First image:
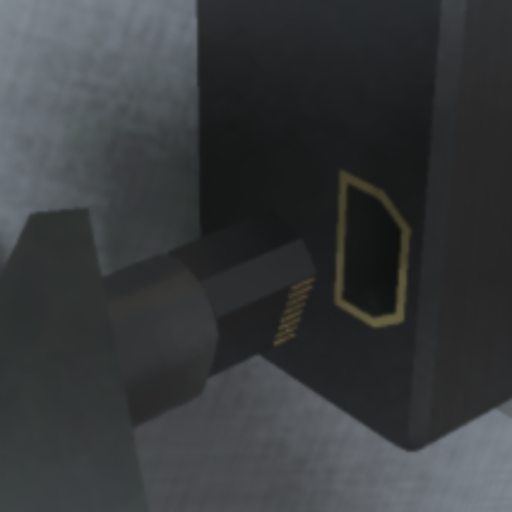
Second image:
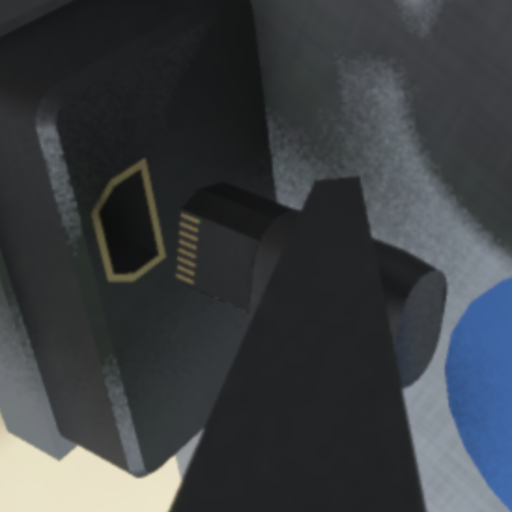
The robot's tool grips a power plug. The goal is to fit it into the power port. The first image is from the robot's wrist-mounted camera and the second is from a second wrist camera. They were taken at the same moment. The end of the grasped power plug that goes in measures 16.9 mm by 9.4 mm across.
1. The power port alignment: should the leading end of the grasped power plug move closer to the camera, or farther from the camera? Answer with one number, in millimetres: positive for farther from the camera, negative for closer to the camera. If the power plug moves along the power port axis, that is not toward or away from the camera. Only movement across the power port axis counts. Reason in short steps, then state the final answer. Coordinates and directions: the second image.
The second image: tip at (197, 237), power port at (128, 228)
The first image: tip at (282, 280), power port at (371, 257)
Let g be the gap along the axis, d the offset away from the second image's camera, and s the offset downward in the second image
s ≈ -3.0 mm
In the second image it looks 10.2 mm out along the axis: 0.76 g + 0.65 d + 0.01 s = 10.2
In the first image it looks -1.8 mm across the axis (down is positive): -1.0 d - 0.04 s = -1.8
Solving: g = 11.8 mm, d = 1.9 mm
=> -1.9
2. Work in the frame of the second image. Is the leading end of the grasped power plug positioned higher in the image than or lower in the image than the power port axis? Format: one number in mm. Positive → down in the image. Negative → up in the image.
-3.0
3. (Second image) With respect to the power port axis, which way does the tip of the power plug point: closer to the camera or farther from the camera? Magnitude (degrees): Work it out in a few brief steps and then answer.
If it were straight, the power plug would be seen about 53° from end-on
It's seen about 53° from end-on
Its rear end leans 53 - 53 = 0°
=> 0°
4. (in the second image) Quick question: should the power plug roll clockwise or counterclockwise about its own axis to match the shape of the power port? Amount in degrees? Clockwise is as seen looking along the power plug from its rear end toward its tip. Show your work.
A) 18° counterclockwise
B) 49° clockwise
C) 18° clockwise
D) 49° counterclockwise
Across its tip, its midline runs from (193, 285) to (201, 186)
Matched to the power port, that would run from (205, 278) to (189, 192)
So it's rolled about 18° clockwise
=> A
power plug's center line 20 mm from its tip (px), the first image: (154, 337)
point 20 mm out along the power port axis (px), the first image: (250, 311)
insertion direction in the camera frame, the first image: [0.79, -0.35, 0.51]
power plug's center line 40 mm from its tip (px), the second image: (408, 325)
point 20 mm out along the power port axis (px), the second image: (223, 268)
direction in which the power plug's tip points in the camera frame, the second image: [-0.84, -0.32, 0.43]
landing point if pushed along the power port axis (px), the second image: (143, 214)
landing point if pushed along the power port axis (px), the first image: (352, 250)
